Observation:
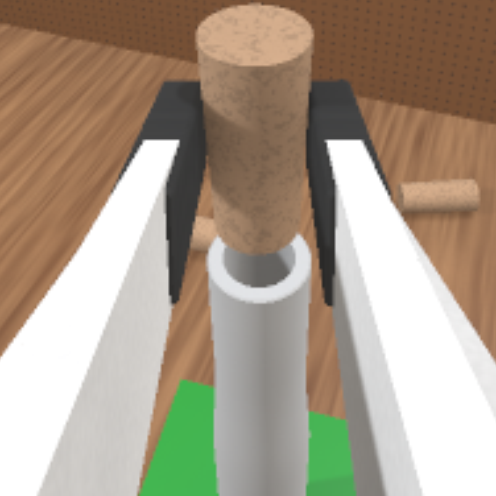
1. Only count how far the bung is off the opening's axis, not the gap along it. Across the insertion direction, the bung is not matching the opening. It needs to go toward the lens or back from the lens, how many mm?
Back from the lens, 16.0 mm.

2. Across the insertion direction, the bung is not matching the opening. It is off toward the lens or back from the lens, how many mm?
Toward the lens, 16.0 mm.

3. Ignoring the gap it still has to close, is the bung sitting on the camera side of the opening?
Yes
